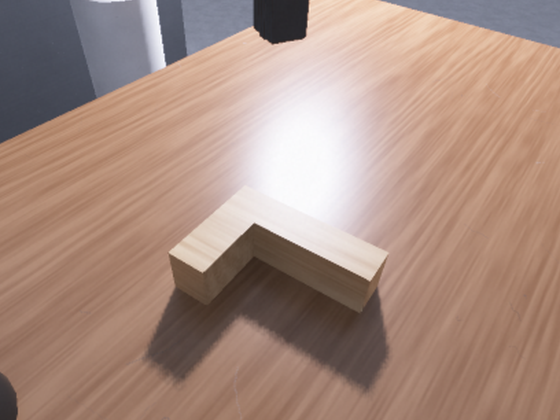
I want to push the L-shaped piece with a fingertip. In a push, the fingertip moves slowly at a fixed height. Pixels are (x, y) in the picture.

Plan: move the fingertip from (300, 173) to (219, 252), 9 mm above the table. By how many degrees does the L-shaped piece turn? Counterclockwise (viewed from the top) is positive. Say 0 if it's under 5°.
40
